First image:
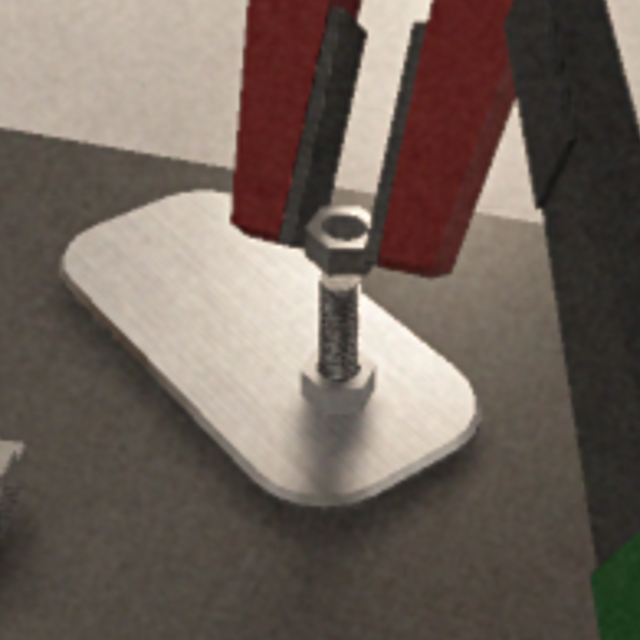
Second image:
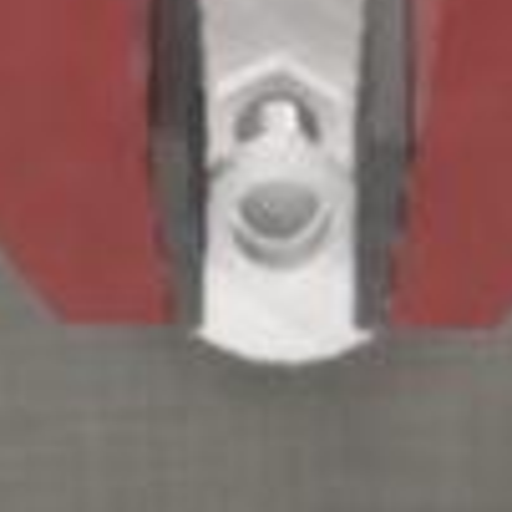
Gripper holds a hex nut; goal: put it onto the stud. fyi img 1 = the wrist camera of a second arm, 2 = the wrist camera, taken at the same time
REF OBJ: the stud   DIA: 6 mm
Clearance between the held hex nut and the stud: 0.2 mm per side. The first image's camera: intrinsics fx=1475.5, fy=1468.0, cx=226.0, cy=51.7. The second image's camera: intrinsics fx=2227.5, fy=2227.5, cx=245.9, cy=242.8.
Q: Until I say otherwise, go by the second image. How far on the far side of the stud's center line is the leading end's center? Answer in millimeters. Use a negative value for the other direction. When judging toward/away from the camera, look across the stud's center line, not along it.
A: -1.1
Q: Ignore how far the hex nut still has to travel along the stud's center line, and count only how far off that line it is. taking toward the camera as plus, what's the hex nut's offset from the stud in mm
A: +1.1 mm
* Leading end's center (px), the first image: x=342, y=256
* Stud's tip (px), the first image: x=339, y=278
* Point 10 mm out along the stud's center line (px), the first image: x=340, y=221
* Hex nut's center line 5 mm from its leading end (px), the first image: x=344, y=227
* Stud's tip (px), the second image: x=277, y=203
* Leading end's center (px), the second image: x=277, y=201
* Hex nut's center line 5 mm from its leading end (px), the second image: x=280, y=224
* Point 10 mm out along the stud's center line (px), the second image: x=278, y=251
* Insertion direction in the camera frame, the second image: [0.01, -0.33, 0.94]
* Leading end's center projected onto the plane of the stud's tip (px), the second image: x=277, y=187
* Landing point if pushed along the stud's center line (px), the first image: x=342, y=274
